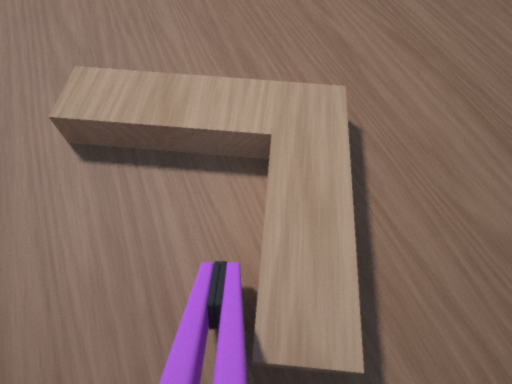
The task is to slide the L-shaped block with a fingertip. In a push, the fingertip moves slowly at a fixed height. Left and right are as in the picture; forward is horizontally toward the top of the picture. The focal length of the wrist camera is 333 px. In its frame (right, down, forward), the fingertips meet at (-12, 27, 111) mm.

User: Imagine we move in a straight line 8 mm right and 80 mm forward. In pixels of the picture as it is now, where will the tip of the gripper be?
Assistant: (247, 98)

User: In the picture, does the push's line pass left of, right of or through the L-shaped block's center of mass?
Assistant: Through it

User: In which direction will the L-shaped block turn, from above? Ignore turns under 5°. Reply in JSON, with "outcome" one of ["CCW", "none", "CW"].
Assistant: {"outcome": "none"}

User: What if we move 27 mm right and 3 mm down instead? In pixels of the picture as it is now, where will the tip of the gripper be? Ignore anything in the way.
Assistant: (302, 275)

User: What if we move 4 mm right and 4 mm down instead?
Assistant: (234, 275)

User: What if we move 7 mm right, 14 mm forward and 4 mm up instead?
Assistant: (242, 229)
